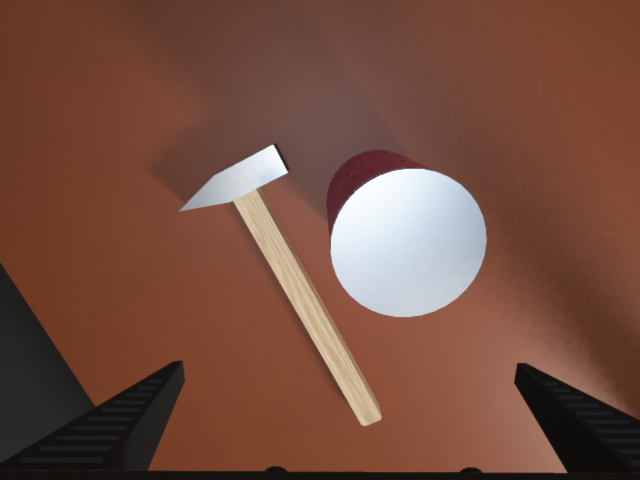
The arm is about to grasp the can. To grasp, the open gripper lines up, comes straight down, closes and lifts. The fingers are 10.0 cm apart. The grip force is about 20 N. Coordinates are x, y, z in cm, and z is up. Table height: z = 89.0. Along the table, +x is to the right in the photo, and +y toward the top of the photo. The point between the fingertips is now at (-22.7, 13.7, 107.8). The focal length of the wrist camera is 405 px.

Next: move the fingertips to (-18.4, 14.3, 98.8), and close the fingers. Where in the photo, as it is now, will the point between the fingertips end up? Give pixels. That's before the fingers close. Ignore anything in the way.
(422, 255)

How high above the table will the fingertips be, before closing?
9.8 cm

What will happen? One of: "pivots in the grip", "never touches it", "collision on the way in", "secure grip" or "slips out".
secure grip

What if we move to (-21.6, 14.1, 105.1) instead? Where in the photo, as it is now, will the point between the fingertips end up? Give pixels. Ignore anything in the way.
(376, 318)

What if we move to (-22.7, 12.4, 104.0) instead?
(342, 343)

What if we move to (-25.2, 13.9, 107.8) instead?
(268, 365)

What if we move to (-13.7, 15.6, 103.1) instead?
(568, 260)

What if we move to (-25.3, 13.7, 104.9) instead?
(275, 324)

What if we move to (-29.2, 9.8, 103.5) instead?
(189, 389)

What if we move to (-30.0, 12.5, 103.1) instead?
(168, 330)

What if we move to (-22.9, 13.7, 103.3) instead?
(337, 305)
